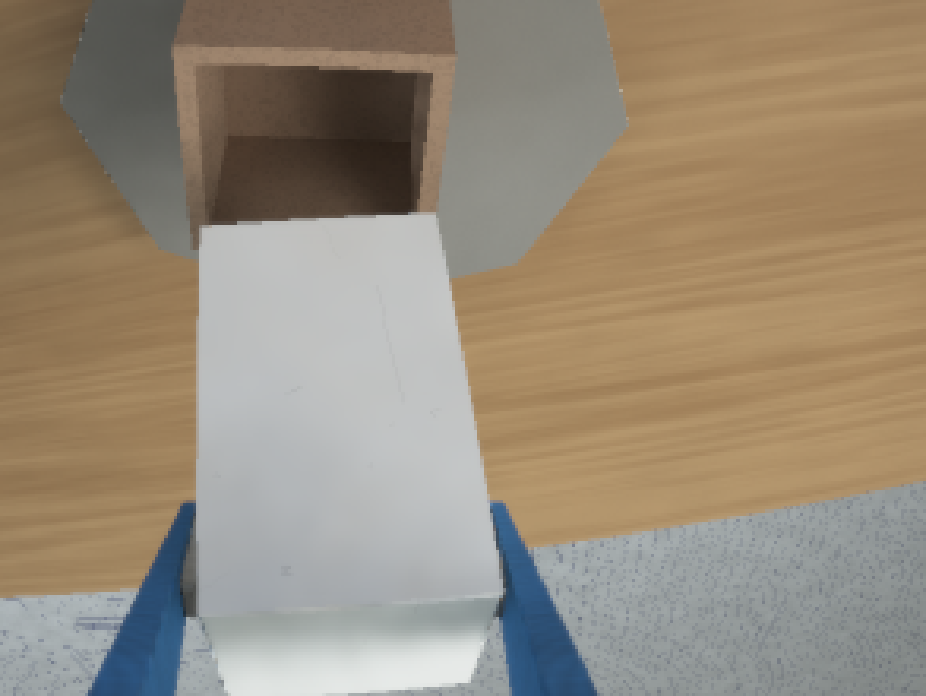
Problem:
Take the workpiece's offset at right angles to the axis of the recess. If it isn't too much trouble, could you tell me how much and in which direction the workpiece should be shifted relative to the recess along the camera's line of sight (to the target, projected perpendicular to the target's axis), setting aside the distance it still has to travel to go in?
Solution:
11 mm toward the camera

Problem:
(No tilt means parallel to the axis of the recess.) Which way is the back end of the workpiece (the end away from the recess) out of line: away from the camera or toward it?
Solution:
Away from the camera

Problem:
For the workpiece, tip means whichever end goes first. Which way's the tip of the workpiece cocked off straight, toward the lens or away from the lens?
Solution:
Toward

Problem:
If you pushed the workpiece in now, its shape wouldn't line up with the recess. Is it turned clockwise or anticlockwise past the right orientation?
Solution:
It's turned anticlockwise past it.

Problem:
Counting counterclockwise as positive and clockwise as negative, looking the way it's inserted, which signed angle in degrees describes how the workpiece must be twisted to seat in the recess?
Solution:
-1.8°

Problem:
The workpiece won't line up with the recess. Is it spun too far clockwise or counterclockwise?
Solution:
It's spun 1.8° too far counterclockwise.

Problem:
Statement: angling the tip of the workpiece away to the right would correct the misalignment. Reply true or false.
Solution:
true

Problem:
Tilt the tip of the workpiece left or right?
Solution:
Right

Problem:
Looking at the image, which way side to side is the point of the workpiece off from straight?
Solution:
Left

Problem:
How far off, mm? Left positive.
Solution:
-3 mm
